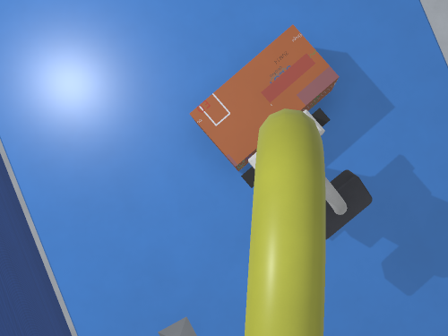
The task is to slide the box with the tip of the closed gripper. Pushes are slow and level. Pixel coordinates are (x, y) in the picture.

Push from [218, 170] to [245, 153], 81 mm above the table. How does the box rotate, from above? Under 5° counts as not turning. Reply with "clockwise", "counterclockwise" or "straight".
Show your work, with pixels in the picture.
In the picture, it goes mostly right.
The center of mass is at [264, 101]. Projected to the push's height, it's at [264, 96].
The push's line passes below the center of mass.
Pushing right, below the center of mass, turns it counterclockwise.
Answer: counterclockwise
